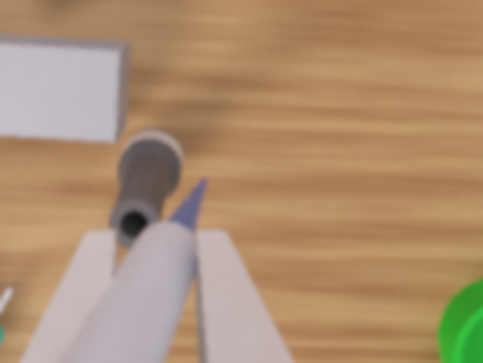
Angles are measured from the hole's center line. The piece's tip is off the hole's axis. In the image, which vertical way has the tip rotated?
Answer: Down
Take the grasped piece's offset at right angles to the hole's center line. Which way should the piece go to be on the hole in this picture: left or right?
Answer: left
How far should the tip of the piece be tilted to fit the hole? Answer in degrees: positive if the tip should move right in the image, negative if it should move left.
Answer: -5.6°
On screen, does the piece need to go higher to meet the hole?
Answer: No
